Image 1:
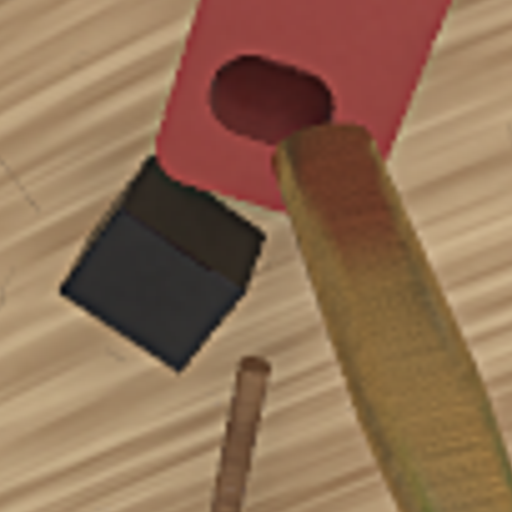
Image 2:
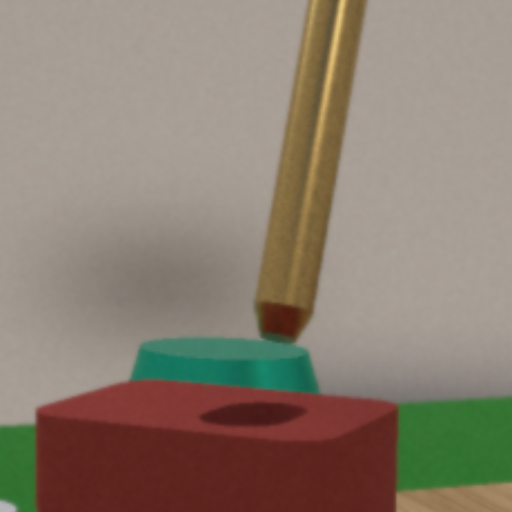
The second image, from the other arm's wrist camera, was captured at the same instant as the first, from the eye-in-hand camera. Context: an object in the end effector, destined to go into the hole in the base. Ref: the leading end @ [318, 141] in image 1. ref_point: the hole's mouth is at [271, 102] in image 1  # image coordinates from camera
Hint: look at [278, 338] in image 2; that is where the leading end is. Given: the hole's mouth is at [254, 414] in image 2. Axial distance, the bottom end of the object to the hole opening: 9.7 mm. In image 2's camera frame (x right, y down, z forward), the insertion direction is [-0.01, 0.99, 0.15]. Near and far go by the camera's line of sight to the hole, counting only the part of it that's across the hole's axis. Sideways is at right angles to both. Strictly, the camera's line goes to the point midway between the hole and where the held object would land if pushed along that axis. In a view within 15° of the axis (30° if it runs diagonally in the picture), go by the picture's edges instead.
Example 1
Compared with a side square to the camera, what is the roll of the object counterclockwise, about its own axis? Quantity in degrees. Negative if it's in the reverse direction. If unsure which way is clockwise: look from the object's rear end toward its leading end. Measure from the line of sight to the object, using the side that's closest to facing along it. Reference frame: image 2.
0.2
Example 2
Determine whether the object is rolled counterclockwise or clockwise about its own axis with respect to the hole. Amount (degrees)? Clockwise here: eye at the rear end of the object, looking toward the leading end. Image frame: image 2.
24.4° counterclockwise
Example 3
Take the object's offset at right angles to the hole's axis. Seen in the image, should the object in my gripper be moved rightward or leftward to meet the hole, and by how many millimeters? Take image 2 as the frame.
Leftward, 3.3 mm
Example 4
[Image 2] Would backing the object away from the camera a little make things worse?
Yes
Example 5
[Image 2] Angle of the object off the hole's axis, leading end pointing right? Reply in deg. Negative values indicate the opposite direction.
-9.3
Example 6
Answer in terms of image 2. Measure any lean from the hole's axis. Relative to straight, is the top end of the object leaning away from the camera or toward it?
It leans 16.0 degrees away from the camera.
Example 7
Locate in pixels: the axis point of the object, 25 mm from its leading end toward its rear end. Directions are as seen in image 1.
[353, 231]
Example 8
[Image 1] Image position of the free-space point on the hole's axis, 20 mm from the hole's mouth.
[250, 151]
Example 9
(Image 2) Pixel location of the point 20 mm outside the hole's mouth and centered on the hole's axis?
[255, 272]
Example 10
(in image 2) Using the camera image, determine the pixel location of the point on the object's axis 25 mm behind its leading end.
[307, 172]
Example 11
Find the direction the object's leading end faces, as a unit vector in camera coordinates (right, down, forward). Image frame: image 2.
[-0.17, 0.98, -0.13]
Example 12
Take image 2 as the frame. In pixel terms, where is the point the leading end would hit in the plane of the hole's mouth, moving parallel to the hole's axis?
[277, 404]
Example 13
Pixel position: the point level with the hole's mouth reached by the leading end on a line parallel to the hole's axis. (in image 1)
[326, 118]
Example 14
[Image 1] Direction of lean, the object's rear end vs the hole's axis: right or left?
right
